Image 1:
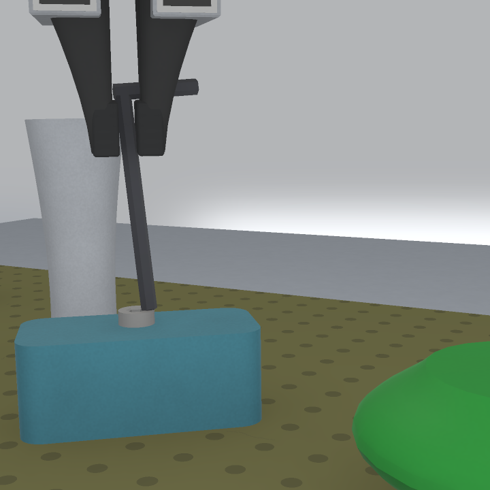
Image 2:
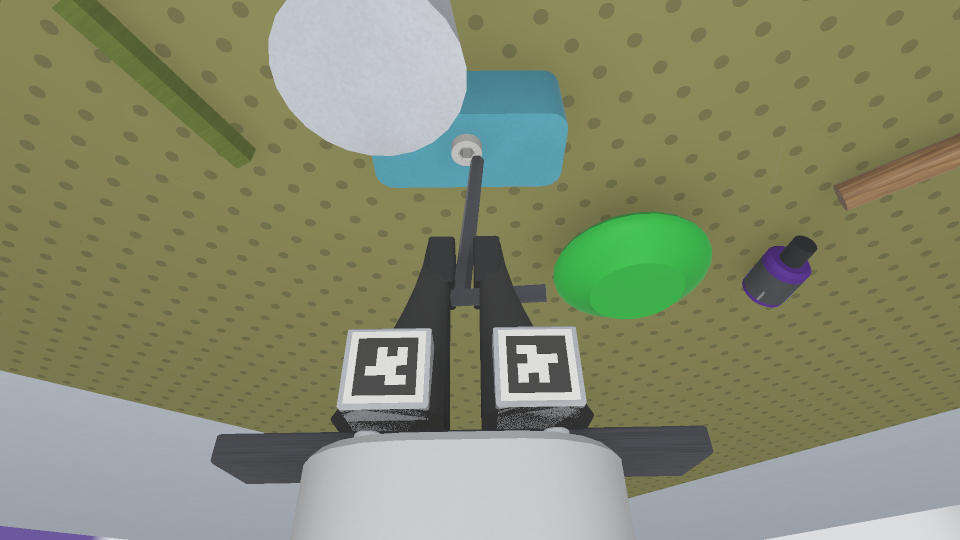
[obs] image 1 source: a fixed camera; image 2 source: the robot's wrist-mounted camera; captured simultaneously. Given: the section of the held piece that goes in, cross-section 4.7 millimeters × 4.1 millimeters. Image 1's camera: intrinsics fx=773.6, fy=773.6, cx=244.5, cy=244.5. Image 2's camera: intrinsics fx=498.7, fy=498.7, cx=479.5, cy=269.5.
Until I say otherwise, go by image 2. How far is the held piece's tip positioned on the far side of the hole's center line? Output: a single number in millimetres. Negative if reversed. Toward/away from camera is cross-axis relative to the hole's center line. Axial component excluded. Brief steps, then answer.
Image 2: leading end at (477, 160), hole at (466, 153)
Image 1: leading end at (149, 309), hole at (136, 309)
Let g be the gap along the axis, d the offset away from image 2's camera, and s the offset to the right in image 2
s ≈ 3.6 mm
In image 2 it looks 2.1 mm out along the axis: 0.61 g + 0.79 d - 0.01 s = 2.1
In image 1 it looks -0.1 mm out along the axis: 0.97 g - 0.23 d + 0.01 s = -0.1
Solving: g = 0.4 mm, d = 2.4 mm
Answer: 2.4
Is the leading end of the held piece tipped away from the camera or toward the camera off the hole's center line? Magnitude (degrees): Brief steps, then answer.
Leading end at (477, 160)
50 mm back along its center line: (465, 263)
If it were straight, that would be at (480, 273)
The difference has a component of 9.1 px toward the camera
At about 2.28 px/mm, that's 9.1 / 2.28 = 4.0 mm
Its rear end leans asin(4.0 / 50) = 5° that way, so its leading end points away from the camera
Answer: 5° away
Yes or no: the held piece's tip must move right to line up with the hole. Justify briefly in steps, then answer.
Leading end at (477, 160), hole at (466, 153)
Gap along the axis ≈ 0.4 mm
Pushed straight in, it lands at (477, 159)
Its miss has a component of 10.6 px right
Scale that way ≈ 2.91 px/mm
Offset = 10.6 / 2.91 = 3.6 mm
Answer: no
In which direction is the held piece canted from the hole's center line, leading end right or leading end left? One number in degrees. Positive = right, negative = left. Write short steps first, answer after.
Leading end at (477, 160)
50 mm back along its center line: (465, 263)
If it were straight, that would be at (480, 273)
The difference has a component of 14.9 px left
At about 3.59 px/mm, that's 14.9 / 3.59 = 4.2 mm
Its rear end leans asin(4.2 / 50) = 5° that way, so its leading end points right
Answer: 5
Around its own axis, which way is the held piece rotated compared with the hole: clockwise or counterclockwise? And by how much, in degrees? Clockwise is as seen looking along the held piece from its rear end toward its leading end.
9° counterclockwise
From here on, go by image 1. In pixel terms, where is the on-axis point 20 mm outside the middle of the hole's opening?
(133, 241)
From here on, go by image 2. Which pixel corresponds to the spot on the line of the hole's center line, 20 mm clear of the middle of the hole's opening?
(466, 193)
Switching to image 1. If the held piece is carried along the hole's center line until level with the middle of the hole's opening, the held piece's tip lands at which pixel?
(149, 310)
